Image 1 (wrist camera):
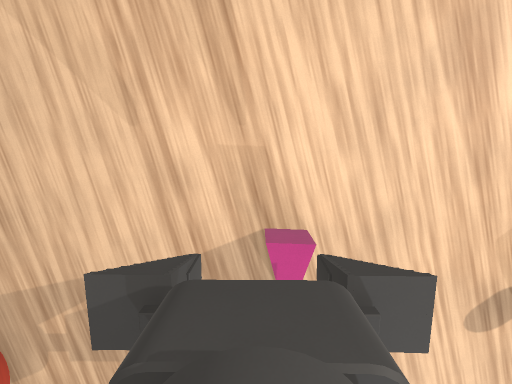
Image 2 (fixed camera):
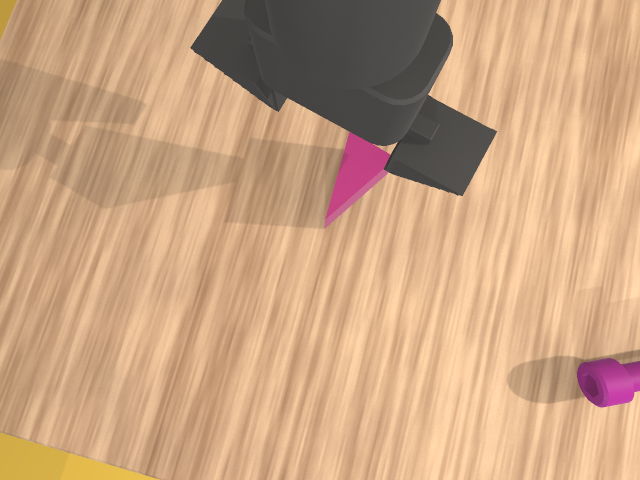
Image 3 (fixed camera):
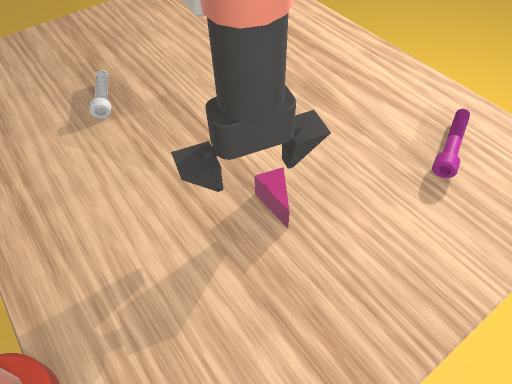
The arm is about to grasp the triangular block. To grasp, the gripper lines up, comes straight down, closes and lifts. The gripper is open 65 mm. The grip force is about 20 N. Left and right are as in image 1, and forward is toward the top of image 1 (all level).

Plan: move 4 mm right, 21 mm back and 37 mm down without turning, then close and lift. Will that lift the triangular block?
Yes.

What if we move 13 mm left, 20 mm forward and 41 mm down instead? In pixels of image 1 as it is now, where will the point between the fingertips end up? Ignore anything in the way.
(241, 214)
